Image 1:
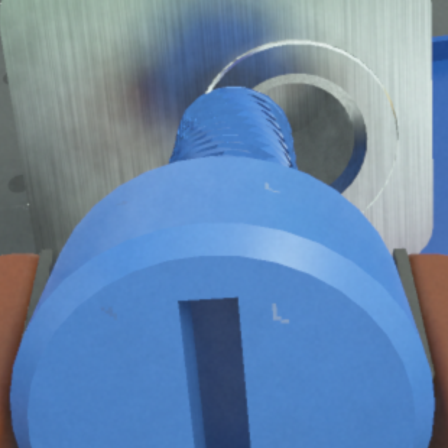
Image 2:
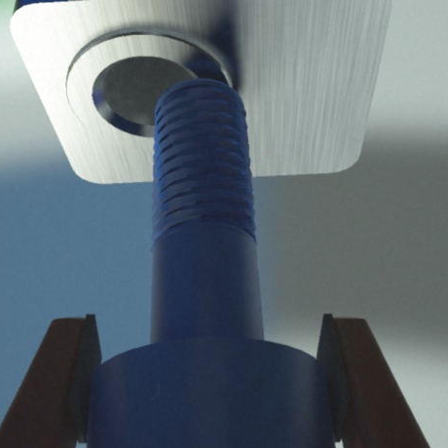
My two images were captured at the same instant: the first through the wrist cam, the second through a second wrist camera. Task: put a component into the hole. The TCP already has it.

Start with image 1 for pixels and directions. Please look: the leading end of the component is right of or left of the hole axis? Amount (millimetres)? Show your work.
Tip at x=233, y=140, hole at x=296, y=143
Gap along the axis ≈ 1.9 mm
Pushed straight in, it lands at x=233, y=137
Its miss has a component of 60.2 px left
Scale that way ≈ 5.8 px/mm
Offset = 60.2 / 5.8 = 10.4 mm
=> left, 10.4 mm
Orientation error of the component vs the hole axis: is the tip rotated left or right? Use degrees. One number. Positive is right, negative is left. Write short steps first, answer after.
Tip at x=233, y=140
50 mm back along its center line: x=227, y=275
If it were straight, that would be at x=240, y=257
The difference has a component of 15.2 px left
At about 8.46 px/mm, that's 15.2 / 8.46 = 1.8 mm
Its rear end leans asin(1.8 / 50) = 2° that way, so its tip points right
=> 2
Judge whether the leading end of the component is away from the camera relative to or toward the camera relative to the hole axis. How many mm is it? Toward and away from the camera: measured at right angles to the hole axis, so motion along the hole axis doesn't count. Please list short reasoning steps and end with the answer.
Image 1: tip at x=233, y=140, hole at x=296, y=143
Image 2: tip at x=200, y=111, hole at x=150, y=100
Let g be the gap along the axis, d the offset away from image 1's camera, and s the offset to the right in image 1
s ≈ -10.4 mm
In image 1 it looks -3.5 mm out along the axis: 0.29 g + 0.95 d + 0.11 s = -3.5
In image 2 it looks 1.3 mm out along the axis: 0.73 g - 0.65 d + 0.2 s = 1.3
Solving: g = 1.9 mm, d = -3.1 mm
=> toward, 3.1 mm
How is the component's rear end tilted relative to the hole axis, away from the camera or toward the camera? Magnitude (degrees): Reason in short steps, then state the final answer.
If it were straight, the component would be seen about 16° from end-on
It's seen about 19° from end-on
Its rear end leans 19 - 16 = 3° away from the camera, so its tip points toward the camera
=> away, 3°
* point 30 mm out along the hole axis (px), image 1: x=312, y=203
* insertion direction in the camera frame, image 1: [-0.01, -0.31, 0.95]
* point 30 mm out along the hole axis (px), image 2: x=143, y=218
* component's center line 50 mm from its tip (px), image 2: x=206, y=321
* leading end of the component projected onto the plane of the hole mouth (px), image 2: x=200, y=104
